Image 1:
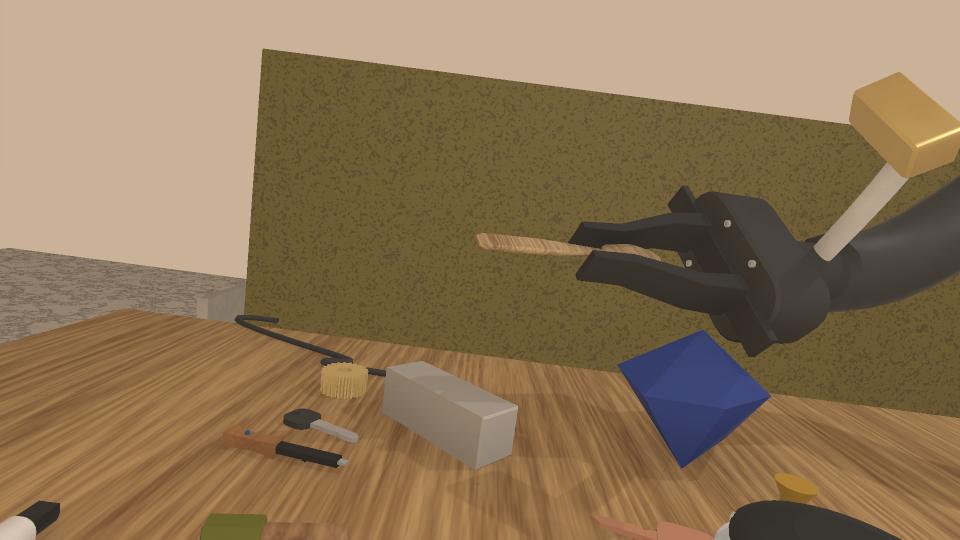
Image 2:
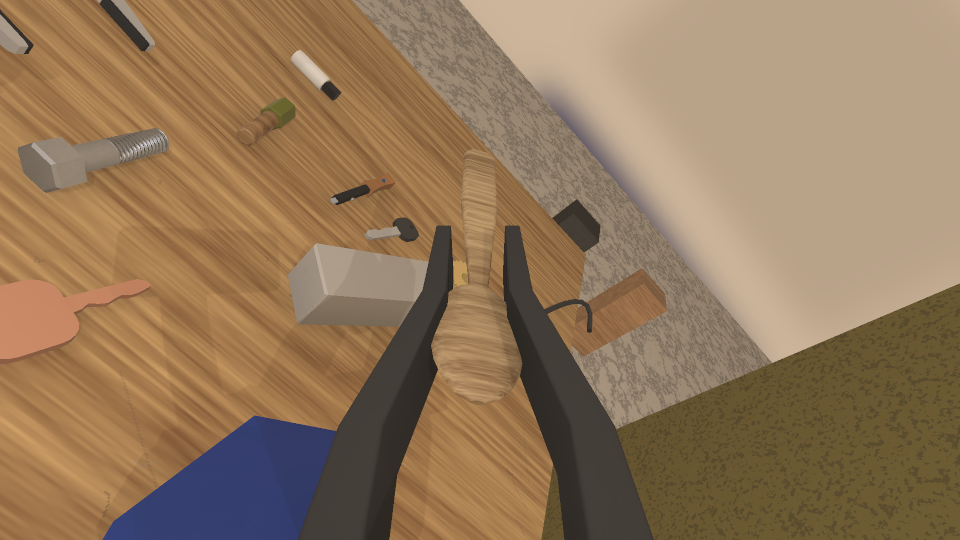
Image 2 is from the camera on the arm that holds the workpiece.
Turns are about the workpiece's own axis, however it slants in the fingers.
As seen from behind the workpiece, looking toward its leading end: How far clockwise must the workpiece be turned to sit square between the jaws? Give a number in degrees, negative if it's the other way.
-18
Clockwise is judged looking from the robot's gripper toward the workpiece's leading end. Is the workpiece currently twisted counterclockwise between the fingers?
no
